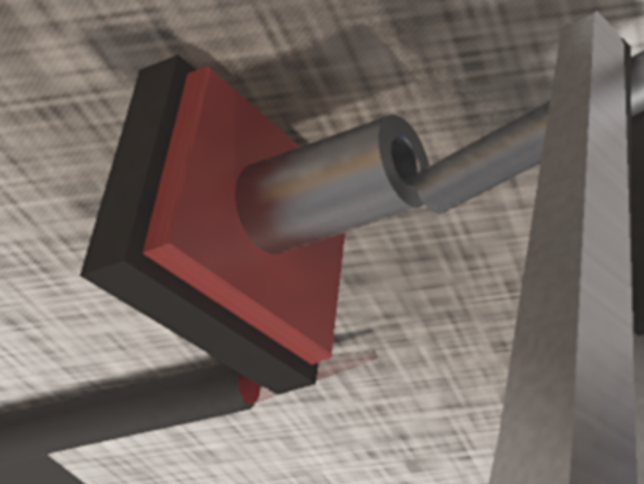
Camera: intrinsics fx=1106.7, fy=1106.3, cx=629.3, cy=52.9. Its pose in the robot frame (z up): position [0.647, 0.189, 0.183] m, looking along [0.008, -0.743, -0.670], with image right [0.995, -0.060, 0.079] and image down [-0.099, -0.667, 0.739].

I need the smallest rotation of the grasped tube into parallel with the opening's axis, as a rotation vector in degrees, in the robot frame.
[0, -1, -11]
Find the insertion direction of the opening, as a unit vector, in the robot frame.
[-0.94, -0.34, 0.00]
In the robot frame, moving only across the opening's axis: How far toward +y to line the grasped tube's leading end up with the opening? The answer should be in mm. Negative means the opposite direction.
2.7
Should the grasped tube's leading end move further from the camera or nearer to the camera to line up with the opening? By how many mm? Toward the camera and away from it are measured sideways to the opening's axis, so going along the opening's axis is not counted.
further, 0.8 mm
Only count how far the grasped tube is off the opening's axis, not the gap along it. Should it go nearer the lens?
No
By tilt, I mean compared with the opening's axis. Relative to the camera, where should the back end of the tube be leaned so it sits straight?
Away from the camera
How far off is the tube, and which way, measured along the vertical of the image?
5.2 mm toward the bottom
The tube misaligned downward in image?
Yes
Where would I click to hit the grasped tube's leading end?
[432, 191]
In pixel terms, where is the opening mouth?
[405, 160]
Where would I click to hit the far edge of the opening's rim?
[416, 157]
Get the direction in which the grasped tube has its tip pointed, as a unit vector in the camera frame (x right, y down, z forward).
[-0.82, 0.44, 0.37]
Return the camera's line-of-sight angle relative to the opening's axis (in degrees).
63°
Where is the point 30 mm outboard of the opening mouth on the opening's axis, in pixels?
[602, 92]
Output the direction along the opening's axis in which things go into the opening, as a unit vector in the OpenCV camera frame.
[-0.91, 0.32, 0.25]
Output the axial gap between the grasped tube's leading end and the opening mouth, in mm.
2.8 mm
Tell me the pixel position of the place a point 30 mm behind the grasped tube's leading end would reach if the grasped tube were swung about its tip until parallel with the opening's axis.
[633, 124]
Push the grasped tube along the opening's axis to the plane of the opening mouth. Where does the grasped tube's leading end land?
[415, 197]
